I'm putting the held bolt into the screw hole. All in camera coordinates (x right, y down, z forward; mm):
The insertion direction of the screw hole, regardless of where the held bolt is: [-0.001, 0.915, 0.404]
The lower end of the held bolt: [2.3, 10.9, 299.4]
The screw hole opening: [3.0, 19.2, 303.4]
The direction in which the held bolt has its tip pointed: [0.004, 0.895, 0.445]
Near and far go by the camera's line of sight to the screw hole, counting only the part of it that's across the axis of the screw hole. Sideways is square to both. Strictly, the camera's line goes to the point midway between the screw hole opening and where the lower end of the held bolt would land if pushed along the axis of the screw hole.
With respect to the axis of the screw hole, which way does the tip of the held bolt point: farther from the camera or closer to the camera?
farther
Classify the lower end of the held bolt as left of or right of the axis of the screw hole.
left
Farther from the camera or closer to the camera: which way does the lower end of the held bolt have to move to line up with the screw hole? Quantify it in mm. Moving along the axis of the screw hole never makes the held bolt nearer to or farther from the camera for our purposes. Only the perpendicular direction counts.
farther, 0.3 mm
